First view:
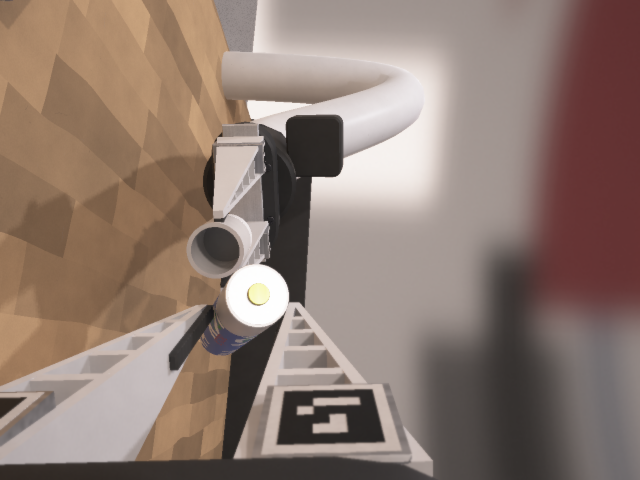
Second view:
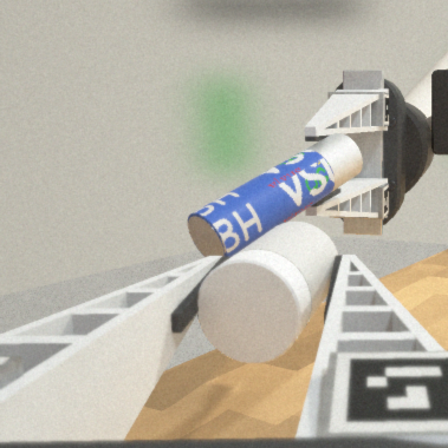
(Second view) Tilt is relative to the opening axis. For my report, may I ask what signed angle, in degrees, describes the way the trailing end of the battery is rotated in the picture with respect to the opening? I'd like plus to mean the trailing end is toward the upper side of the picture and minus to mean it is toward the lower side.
+18°

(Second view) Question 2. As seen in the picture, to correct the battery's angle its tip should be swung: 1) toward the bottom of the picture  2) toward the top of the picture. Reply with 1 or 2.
2

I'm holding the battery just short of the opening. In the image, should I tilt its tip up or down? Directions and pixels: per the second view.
Up

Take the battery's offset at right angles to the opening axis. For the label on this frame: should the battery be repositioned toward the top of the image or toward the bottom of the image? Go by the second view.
Bottom

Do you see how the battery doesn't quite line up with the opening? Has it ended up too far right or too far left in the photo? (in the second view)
It's ended up too far left.

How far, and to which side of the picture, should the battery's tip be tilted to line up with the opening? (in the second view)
28° to the right

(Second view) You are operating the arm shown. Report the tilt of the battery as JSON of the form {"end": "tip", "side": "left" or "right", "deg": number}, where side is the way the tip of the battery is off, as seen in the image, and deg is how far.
{"end": "tip", "side": "left", "deg": 28}
